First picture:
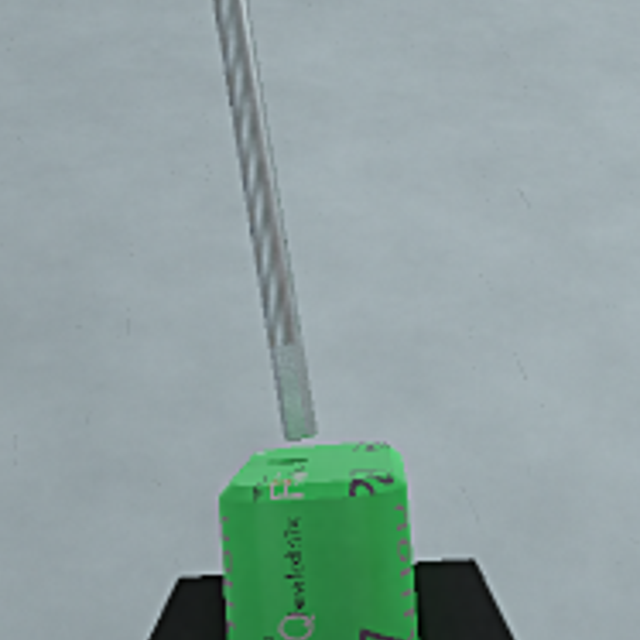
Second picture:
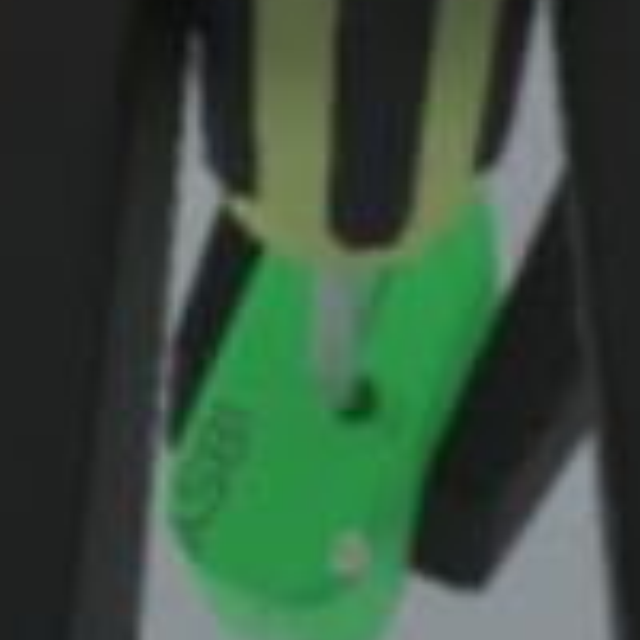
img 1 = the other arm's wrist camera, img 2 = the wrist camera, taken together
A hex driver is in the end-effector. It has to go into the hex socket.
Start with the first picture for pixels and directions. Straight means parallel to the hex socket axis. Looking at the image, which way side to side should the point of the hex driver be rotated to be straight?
Left

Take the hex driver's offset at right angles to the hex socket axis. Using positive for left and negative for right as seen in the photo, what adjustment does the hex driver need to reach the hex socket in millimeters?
+2 mm

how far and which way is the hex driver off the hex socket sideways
2 mm right
